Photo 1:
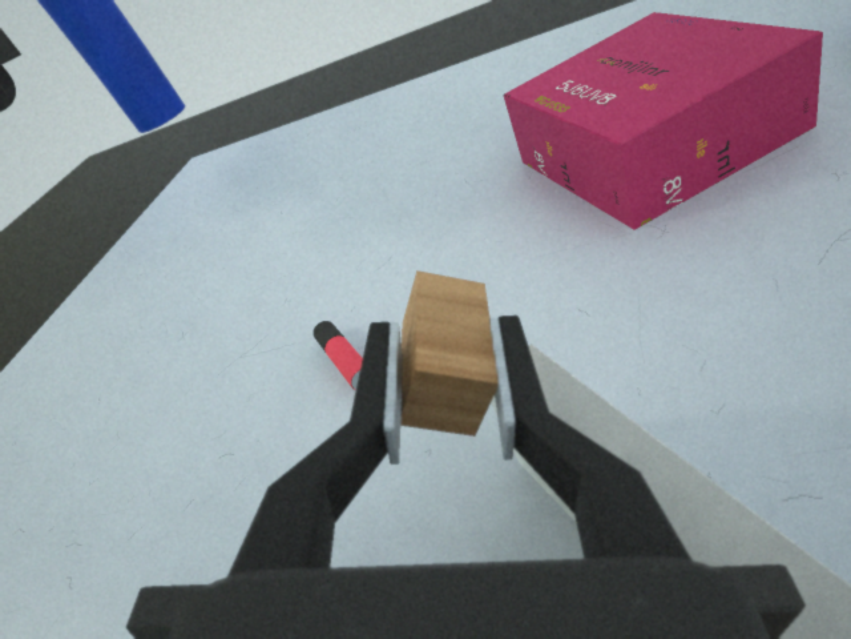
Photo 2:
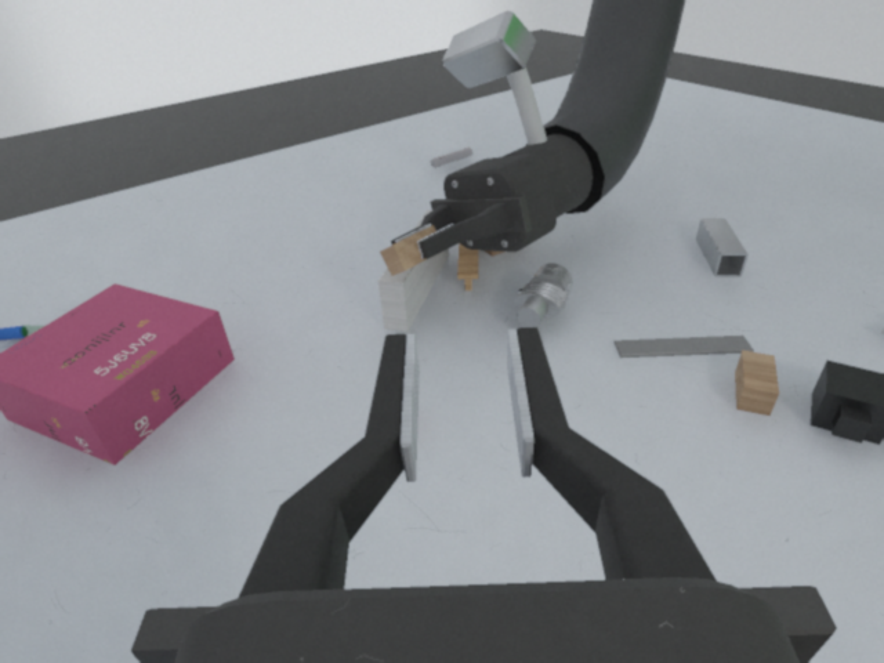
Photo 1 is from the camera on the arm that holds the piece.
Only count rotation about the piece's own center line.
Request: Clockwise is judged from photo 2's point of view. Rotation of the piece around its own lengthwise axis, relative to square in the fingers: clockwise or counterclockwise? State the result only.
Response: counterclockwise
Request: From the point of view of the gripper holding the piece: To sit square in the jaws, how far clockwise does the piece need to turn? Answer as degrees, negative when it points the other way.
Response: -17
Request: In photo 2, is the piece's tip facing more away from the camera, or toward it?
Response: toward
